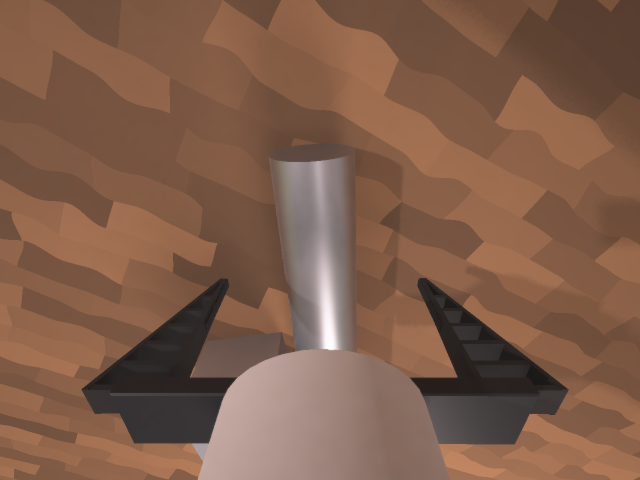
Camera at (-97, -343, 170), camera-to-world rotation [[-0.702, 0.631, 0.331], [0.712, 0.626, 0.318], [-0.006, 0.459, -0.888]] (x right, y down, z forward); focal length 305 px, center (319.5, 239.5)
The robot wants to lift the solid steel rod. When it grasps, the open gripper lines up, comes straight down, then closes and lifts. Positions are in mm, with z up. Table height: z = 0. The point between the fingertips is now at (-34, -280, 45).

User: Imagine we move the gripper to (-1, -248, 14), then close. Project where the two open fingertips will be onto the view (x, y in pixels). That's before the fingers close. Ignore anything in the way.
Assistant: (250, 313) and (394, 313)

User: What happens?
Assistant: It swings in the fingers, since they grip too far from its center of mass.
